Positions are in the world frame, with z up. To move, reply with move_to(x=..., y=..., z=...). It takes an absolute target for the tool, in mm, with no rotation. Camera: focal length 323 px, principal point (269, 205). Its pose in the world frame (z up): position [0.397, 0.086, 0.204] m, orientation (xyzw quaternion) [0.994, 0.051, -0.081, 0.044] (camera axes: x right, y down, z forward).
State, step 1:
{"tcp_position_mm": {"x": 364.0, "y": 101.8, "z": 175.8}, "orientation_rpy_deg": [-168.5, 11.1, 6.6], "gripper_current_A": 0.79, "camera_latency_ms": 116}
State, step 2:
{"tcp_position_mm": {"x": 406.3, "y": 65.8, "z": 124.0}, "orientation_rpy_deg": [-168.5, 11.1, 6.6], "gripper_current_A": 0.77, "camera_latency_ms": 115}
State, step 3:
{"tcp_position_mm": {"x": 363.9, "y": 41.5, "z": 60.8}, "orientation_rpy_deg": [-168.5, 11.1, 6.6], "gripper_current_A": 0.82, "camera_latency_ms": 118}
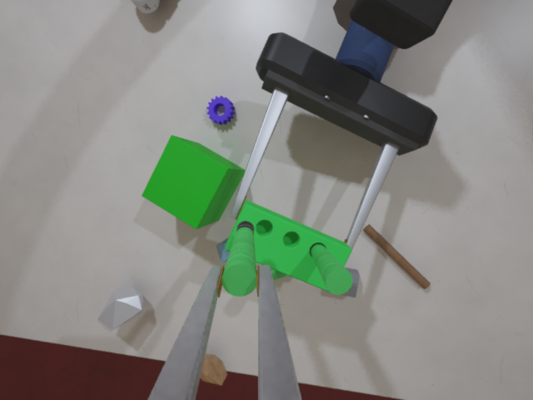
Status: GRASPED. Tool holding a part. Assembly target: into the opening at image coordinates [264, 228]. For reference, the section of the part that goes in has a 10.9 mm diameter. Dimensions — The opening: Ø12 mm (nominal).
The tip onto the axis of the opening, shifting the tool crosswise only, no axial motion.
move_to(x=377.2, y=36.5, z=57.1)
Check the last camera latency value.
118 ms
